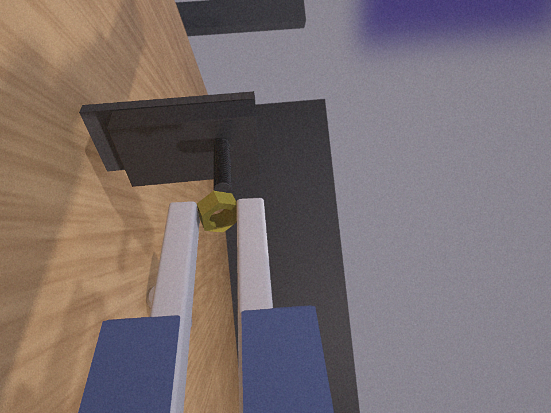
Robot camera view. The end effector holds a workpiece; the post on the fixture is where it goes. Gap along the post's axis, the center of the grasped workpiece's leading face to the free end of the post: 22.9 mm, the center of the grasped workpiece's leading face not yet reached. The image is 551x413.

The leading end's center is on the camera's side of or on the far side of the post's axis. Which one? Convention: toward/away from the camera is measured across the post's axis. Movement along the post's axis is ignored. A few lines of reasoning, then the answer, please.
Leading end at (215, 205), post at (222, 189)
Gap along the axis ≈ 22.9 mm
Pushed straight on, it lands at (215, 163)
Its miss has a component of 26.1 px towards the camera
Scale that way ≈ 1.8 px/mm
Offset = 26.1 / 1.8 = 14.5 mm
Answer: Camera's side

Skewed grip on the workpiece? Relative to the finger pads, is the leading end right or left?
Left

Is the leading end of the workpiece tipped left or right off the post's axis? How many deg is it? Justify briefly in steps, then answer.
Leading end at (215, 205)
10 mm back along its center line: (224, 224)
If it were straight, that would be at (215, 226)
The difference has a component of 8.7 px right
At about 2.98 px/mm, that's 8.7 / 2.98 = 2.9 mm
Its back end leans asin(2.9 / 10) = 17° that way, so its leading end points left
Answer: 17 degrees left

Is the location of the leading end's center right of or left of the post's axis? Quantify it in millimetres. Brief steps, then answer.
Leading end at (215, 205), post at (222, 189)
Gap along the axis ≈ 22.9 mm
Pushed straight on, it lands at (215, 163)
Its miss has a component of 7.2 px left
Scale that way ≈ 2.45 px/mm
Offset = 7.2 / 2.45 = 2.9 mm
Answer: 2.9 mm left

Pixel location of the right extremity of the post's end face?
(231, 189)

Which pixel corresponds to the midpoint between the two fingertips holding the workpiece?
(217, 209)

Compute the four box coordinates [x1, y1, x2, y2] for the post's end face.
[213, 183, 231, 196]

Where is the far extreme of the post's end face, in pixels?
(222, 196)

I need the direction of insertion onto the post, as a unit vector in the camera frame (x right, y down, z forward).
[-0.11, -0.73, 0.68]

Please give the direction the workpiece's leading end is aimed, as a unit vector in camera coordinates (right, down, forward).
[-0.40, -0.64, 0.65]

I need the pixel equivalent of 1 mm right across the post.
2.4

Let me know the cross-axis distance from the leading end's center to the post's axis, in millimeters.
14.8

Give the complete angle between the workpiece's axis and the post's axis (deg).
18
